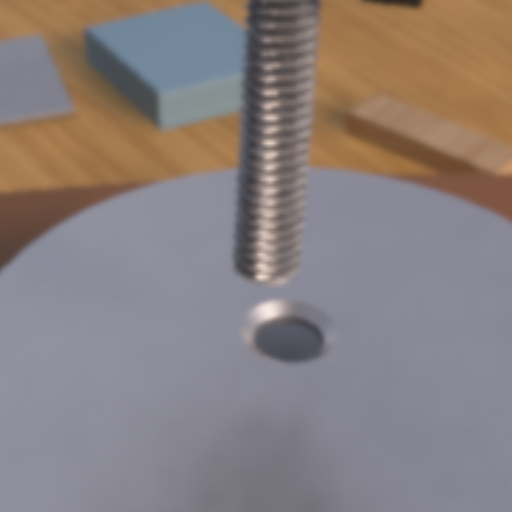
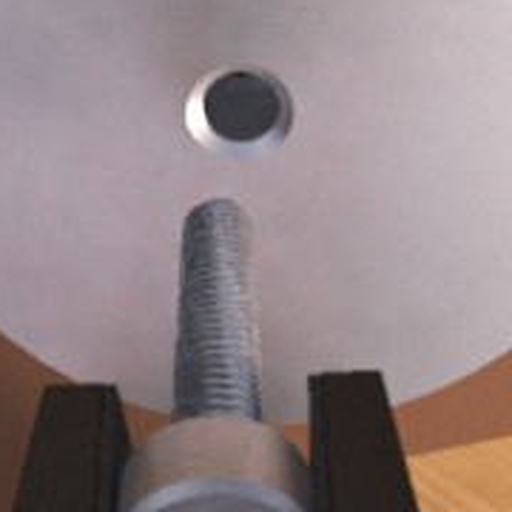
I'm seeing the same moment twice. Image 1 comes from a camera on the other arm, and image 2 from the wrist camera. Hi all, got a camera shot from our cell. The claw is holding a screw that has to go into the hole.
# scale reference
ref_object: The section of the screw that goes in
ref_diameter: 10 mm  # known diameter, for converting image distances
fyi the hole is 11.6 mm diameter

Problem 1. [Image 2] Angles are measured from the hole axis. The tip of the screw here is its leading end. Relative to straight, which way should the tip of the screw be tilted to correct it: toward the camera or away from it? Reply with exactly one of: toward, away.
toward
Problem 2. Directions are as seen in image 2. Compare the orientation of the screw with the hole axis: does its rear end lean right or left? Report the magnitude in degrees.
Right, 1°
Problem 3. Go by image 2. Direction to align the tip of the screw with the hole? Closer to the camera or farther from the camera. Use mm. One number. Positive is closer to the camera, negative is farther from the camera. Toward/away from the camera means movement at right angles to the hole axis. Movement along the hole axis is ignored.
7.9
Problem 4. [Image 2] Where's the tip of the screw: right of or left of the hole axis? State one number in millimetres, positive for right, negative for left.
-3.3
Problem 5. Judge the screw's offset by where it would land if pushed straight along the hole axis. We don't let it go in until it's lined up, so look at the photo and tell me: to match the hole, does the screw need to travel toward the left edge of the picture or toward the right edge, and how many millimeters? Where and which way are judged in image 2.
Toward the right edge, 3.3 mm
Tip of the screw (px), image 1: [265, 270]
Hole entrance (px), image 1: [289, 330]
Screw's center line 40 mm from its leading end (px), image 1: [282, 9]
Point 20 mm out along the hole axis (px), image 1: [296, 230]
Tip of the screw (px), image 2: [217, 228]
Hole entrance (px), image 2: [240, 113]
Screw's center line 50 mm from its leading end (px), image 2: [217, 460]
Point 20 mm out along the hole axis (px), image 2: [241, 188]
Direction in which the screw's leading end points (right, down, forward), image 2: [-0.05, -0.60, 0.80]
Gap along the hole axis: 17.7 mm
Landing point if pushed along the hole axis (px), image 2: [218, 160]
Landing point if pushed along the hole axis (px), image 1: [261, 359]
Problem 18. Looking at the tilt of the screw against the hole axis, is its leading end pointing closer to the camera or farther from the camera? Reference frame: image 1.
Closer
